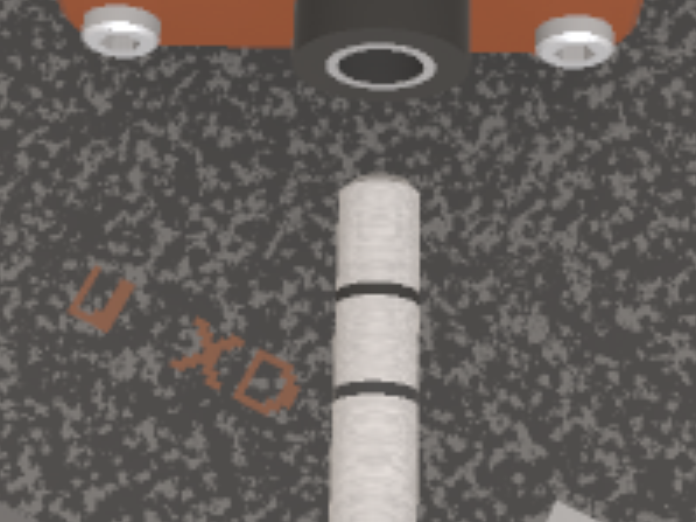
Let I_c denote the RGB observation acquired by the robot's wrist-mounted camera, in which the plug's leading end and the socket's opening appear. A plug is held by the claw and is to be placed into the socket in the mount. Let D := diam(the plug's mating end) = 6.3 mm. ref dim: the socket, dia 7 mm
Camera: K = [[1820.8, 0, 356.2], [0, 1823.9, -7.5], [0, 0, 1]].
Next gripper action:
It's lined up and straight, so push it straight in.
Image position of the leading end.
[379, 183]
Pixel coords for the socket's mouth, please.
[380, 66]
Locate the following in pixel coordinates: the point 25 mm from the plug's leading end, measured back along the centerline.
[373, 508]
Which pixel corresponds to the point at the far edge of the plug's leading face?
[379, 193]
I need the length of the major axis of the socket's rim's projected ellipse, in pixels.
86 px
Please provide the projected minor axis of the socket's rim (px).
35 px
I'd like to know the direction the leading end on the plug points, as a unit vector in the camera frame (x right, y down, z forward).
[0.03, -0.89, 0.45]
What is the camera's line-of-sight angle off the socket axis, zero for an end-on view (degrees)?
66°
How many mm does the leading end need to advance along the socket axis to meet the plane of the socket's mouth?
10.1 mm
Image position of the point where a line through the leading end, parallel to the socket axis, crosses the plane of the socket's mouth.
[382, 66]
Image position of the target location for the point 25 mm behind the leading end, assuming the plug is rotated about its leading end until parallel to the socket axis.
[372, 508]
